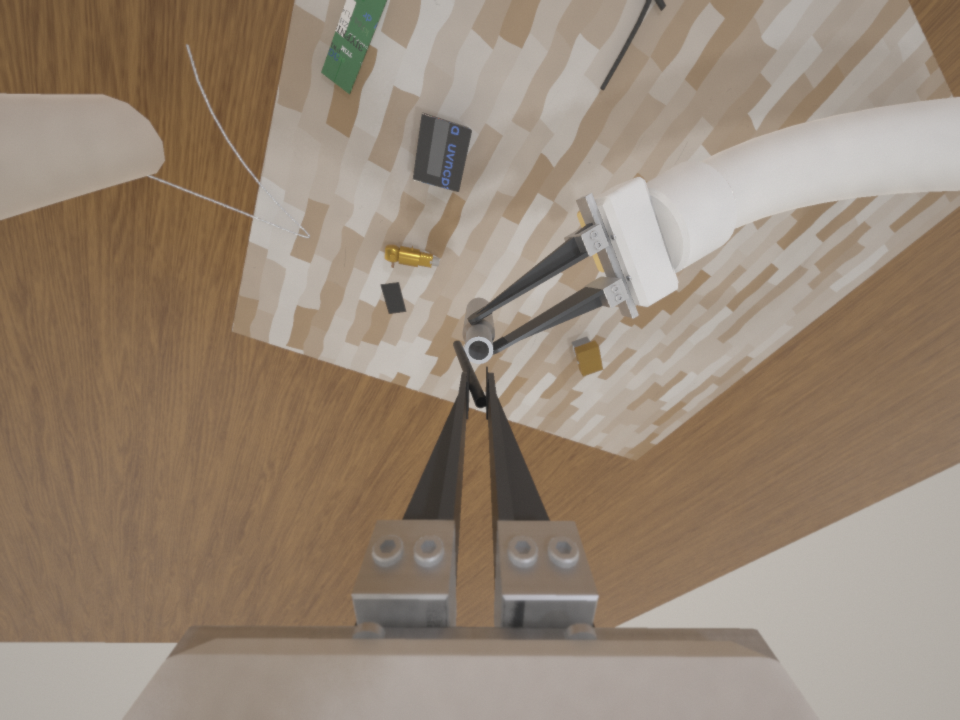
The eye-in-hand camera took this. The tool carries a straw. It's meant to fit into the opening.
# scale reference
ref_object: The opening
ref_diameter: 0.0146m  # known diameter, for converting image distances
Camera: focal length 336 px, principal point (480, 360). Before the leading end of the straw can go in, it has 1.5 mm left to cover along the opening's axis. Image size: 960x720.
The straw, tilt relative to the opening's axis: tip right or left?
Left
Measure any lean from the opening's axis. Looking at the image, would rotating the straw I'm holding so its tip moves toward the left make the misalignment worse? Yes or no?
Yes
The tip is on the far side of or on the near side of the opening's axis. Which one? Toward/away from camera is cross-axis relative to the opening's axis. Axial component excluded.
Near side
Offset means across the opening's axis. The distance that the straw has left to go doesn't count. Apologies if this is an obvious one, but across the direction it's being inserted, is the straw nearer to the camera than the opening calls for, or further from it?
nearer
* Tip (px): (457, 344)
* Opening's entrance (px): (478, 350)
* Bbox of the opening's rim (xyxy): [468, 340, 489, 360]
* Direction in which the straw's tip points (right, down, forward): [-0.20, -0.37, 0.91]
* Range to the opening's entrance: 23.7 cm
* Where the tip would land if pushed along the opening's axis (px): (457, 343)
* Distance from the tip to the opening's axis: 16 mm
